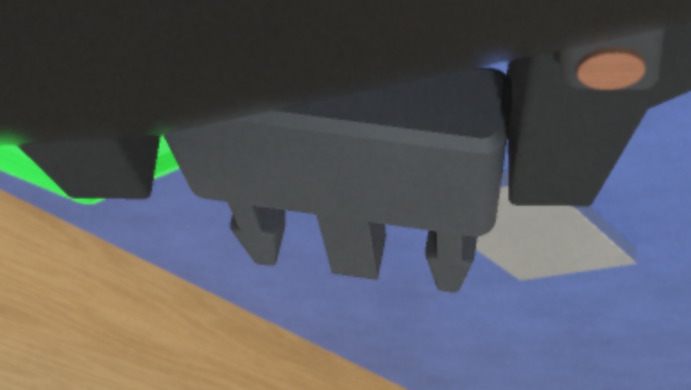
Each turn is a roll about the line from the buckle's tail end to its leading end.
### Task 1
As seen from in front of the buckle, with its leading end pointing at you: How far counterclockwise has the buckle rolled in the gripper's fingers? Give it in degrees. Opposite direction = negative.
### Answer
8
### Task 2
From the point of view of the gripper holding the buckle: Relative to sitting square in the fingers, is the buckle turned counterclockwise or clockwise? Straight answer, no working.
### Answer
Clockwise
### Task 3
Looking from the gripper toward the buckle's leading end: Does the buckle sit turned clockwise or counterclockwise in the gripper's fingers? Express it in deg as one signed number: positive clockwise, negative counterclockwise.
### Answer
8
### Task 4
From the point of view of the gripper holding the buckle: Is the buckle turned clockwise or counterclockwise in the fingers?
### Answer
Clockwise
